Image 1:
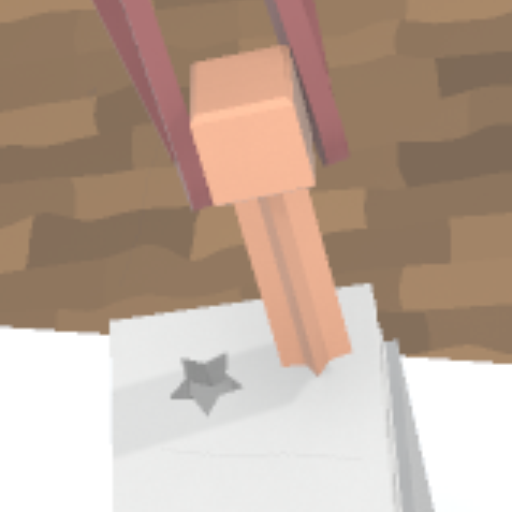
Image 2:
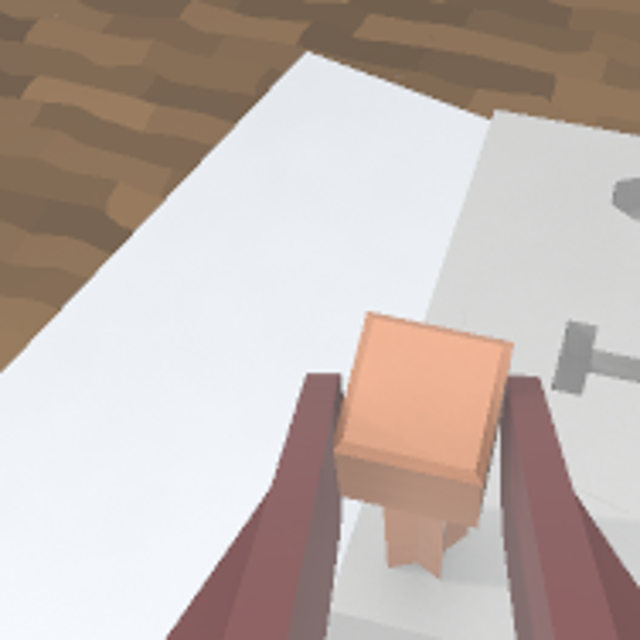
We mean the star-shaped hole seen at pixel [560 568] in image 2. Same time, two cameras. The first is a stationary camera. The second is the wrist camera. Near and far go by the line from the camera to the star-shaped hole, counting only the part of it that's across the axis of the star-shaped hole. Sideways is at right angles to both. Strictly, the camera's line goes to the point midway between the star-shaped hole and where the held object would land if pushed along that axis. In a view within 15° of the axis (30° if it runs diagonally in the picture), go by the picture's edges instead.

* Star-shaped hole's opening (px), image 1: [205, 382]
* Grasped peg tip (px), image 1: [316, 351]
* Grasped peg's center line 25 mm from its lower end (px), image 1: [283, 233]
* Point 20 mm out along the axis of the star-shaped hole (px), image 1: [183, 318]
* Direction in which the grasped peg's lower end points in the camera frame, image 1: [0.14, 0.81, 0.57]
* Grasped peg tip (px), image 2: [422, 538]
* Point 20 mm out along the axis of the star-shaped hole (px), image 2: [574, 480]
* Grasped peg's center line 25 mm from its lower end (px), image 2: [422, 482]
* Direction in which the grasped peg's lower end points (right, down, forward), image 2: [0.03, 0.45, 0.89]
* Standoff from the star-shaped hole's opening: 1.8 mm
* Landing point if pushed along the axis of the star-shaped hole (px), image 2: [421, 545]
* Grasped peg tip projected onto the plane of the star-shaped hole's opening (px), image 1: [318, 357]
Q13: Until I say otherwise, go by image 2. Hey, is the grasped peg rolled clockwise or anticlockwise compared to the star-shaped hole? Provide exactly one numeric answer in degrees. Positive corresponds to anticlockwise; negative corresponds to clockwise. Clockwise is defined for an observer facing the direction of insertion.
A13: 1.8
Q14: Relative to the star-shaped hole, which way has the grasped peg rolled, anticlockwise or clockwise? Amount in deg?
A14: 1.8 deg anticlockwise
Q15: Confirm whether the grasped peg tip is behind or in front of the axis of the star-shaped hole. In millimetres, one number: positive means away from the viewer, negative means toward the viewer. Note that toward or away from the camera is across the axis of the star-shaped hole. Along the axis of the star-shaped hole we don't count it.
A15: 0.9
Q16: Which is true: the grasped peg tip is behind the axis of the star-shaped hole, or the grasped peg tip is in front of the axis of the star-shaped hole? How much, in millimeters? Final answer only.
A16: 0.9 mm behind
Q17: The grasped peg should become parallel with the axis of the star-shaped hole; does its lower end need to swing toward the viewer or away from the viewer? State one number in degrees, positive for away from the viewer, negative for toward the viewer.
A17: -17.9
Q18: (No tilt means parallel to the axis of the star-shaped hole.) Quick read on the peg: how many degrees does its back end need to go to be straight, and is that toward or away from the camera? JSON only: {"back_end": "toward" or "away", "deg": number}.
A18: {"back_end": "away", "deg": 17.9}
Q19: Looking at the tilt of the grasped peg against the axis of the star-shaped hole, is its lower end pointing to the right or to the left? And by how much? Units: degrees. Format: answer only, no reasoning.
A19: 1.0 deg left
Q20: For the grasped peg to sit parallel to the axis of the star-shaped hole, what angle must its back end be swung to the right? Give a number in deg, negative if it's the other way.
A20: -1.0
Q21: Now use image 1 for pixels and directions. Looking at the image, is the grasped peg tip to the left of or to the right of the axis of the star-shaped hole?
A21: Right
